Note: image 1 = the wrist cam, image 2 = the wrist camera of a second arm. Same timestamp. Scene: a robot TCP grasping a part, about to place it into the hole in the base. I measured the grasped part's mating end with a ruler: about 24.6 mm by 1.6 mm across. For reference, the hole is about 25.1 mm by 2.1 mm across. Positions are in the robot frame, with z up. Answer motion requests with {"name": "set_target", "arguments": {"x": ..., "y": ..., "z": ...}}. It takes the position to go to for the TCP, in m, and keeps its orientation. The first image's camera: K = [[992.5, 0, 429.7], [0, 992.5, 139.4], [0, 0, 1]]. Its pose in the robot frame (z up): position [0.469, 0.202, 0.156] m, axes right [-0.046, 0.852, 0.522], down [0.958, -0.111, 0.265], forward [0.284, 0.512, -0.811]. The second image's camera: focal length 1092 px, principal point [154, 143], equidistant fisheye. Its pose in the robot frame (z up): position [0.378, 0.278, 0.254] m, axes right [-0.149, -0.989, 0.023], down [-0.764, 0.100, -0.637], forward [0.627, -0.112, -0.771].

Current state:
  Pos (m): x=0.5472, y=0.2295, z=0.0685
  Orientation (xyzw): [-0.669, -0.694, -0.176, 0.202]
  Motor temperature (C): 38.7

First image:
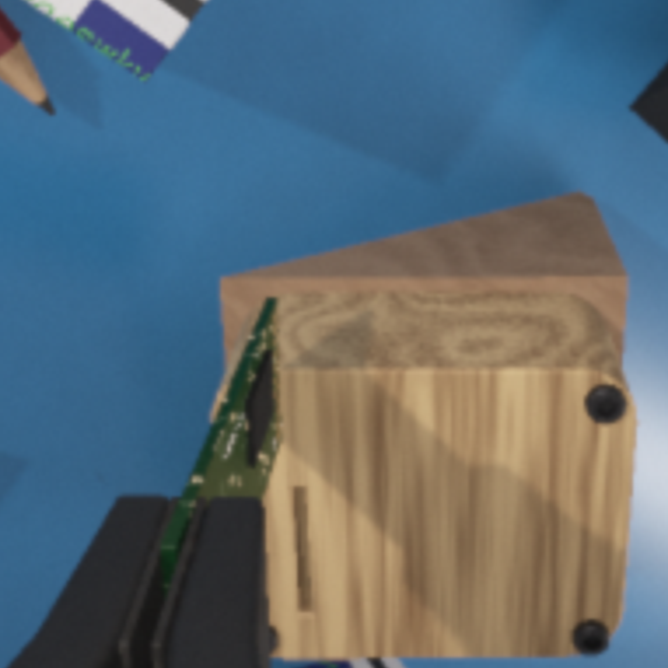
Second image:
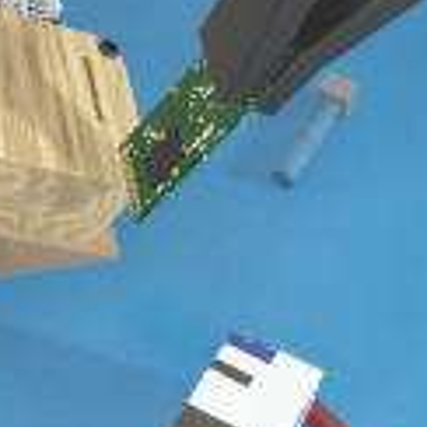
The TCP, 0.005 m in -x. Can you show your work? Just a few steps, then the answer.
Now at x=0.5472, y=0.2295, z=0.0685
Move by x=-0.0050, y=0.0000, z=0.0000
x: 0.5472 - 0.0050 = 0.5422
y: 0.2295 + 0.0000 = 0.2295
z: 0.0685 + 0.0000 = 0.0685
Final answer: {"name": "set_target", "arguments": {"x": 0.5422, "y": 0.2295, "z": 0.0685}}
